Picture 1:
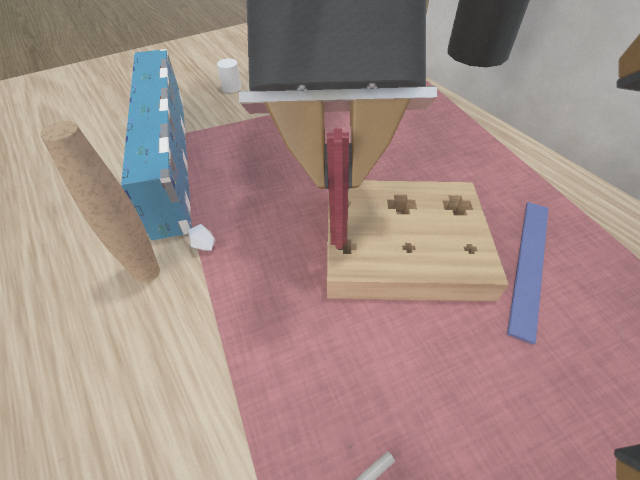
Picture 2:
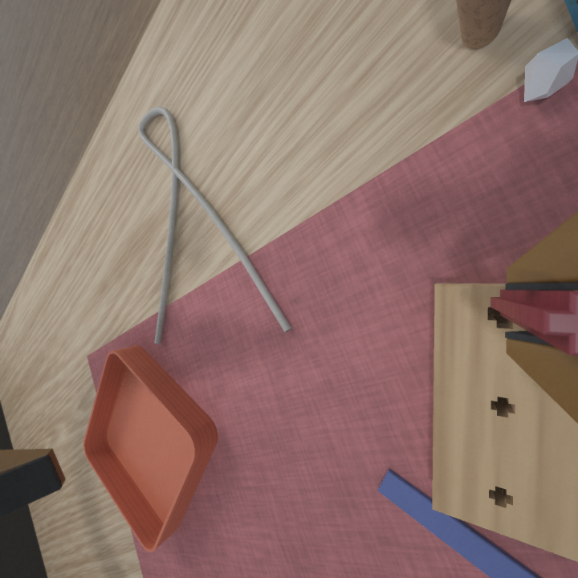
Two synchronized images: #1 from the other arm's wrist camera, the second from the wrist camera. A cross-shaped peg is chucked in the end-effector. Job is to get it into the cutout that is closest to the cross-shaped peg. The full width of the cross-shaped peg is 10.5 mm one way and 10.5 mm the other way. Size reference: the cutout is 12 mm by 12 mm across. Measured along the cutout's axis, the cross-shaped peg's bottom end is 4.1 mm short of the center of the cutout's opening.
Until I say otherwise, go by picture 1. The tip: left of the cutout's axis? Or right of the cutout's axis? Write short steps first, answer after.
Tip at [338, 242], cutout at [347, 246]
Gap along the axis ≈ 4.1 mm
Pushed straight in, it lands at [338, 246]
Its miss has a component of 8.4 px left
Scale that way ≈ 1.54 px/mm
Offset = 8.4 / 1.54 = 5.5 mm
Answer: left
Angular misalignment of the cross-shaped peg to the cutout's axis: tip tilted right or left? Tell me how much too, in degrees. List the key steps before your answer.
Tip at [338, 242]
50 mm back along its center line: [338, 184]
If it were straight, that would be at [342, 183]
The difference has a component of 3.8 px left
At about 1.86 px/mm, that's 3.8 / 1.86 = 2.0 mm
Its rear end leans asin(2.0 / 50) = 2° that way, so its tip points right
Answer: right, 2°
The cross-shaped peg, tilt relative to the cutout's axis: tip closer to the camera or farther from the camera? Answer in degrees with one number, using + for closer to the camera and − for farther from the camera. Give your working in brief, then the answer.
Tip at [338, 242]
50 mm back along its center line: [338, 184]
If it were straight, that would be at [342, 183]
The difference has a component of 0.7 px closer to the camera
At about 1.25 px/mm, that's 0.7 / 1.25 = 0.6 mm
Its rear end leans asin(0.6 / 50) = 1° that way, so its tip points farther from the camera
Answer: -1
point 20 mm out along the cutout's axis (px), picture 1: [348, 226]
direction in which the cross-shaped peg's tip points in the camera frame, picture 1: [0.03, 0.64, 0.77]
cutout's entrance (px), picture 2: [505, 314]
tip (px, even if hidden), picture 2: [506, 302]
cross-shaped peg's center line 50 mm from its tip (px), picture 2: [537, 310]
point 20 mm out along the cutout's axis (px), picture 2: [514, 321]
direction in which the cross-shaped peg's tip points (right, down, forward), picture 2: [0.51, 0.00, 0.86]
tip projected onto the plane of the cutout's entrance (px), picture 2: [504, 301]
